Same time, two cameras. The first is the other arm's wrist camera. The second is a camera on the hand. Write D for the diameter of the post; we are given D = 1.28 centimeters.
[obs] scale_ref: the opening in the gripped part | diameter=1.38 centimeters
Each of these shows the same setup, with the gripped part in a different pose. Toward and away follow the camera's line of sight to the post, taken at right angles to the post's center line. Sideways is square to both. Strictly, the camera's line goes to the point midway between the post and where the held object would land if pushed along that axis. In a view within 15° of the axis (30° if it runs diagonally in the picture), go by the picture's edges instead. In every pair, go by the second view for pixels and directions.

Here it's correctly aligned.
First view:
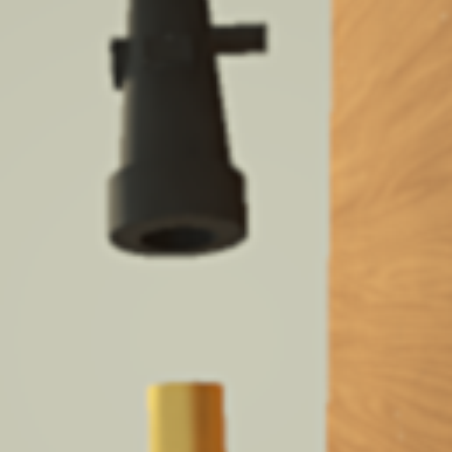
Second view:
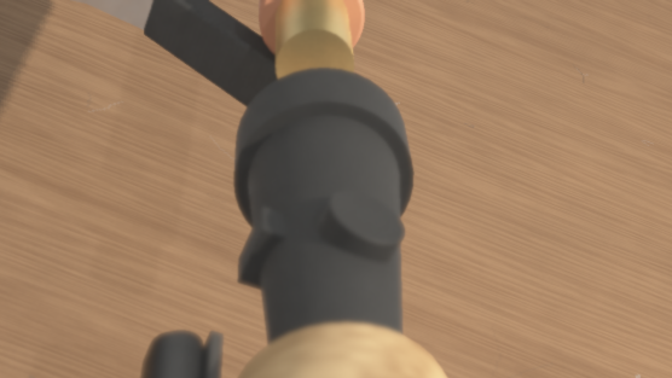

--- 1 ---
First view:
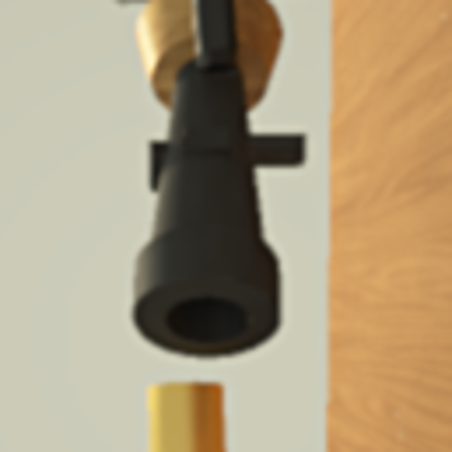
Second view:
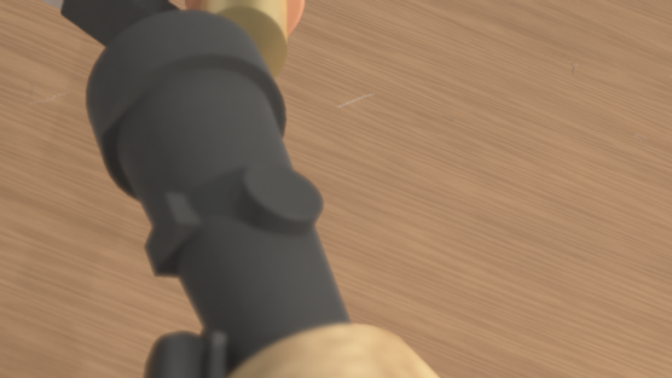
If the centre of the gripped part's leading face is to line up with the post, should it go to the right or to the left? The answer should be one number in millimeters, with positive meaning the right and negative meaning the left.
+8

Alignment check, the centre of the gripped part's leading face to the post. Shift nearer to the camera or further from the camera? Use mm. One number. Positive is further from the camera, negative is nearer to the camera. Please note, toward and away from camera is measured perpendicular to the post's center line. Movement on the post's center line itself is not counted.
-2

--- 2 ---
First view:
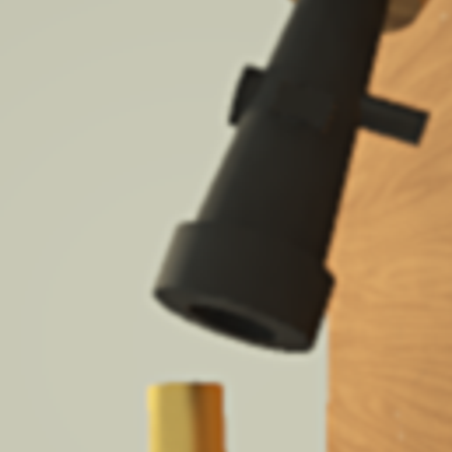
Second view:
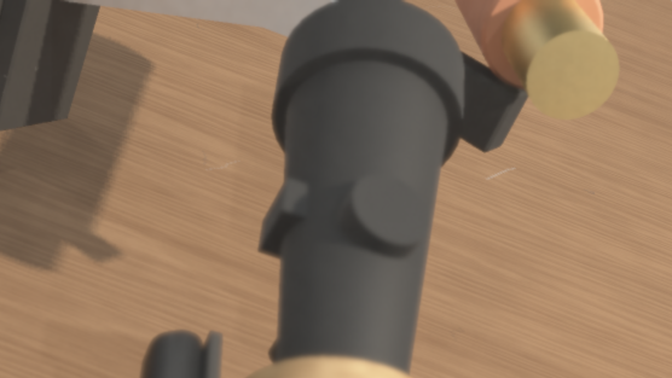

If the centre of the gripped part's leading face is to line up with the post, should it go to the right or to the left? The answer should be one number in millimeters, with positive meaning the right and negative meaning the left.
+24

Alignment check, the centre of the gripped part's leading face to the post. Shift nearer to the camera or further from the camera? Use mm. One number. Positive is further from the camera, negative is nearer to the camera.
+16

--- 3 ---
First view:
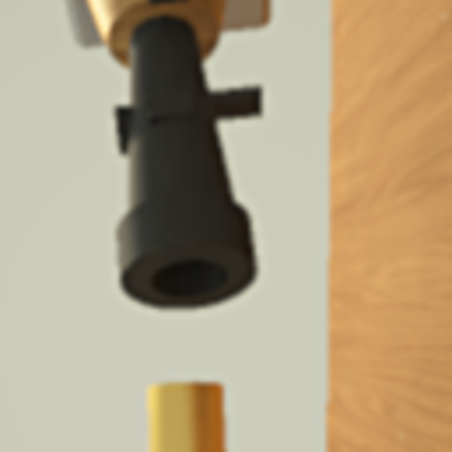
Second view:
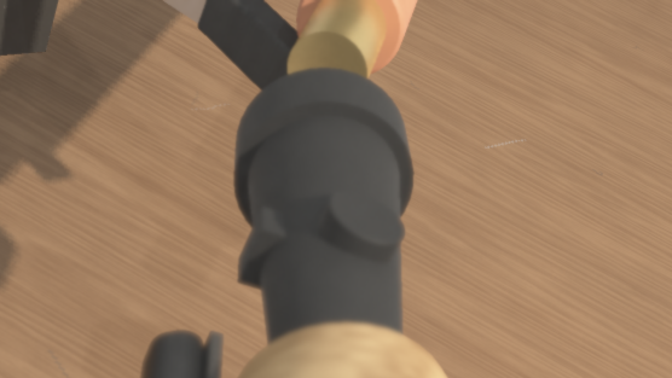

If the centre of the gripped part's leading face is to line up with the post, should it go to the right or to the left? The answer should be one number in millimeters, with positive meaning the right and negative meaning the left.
-4

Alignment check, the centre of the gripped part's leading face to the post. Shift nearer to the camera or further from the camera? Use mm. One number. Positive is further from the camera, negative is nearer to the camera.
-1

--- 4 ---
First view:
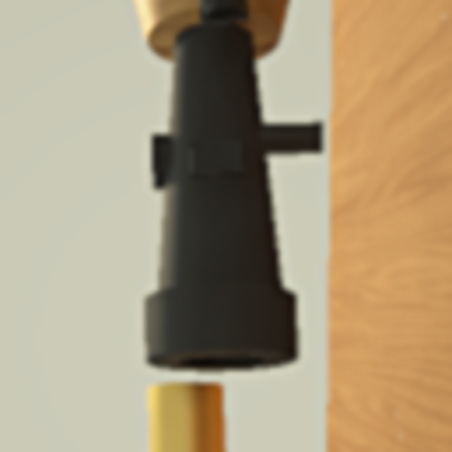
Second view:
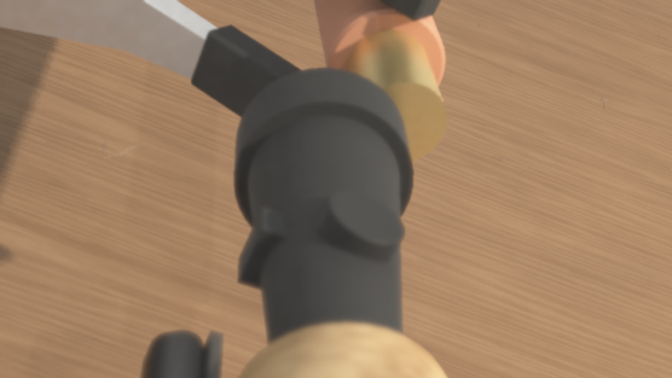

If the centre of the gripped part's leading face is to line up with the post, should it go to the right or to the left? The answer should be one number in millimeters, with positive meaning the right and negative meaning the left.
+12

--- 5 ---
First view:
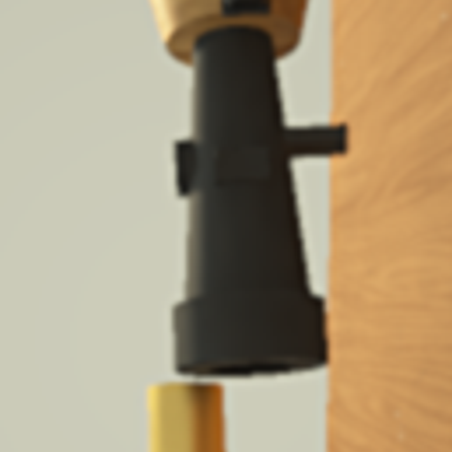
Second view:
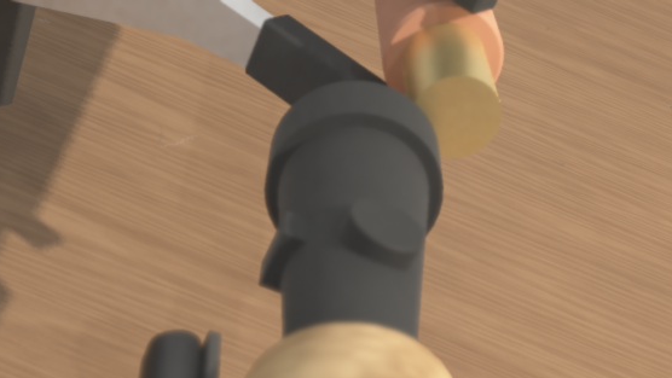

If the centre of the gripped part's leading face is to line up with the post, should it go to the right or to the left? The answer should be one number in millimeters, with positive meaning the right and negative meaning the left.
+15

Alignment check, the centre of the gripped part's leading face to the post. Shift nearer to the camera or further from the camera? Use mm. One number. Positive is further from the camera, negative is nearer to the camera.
-3
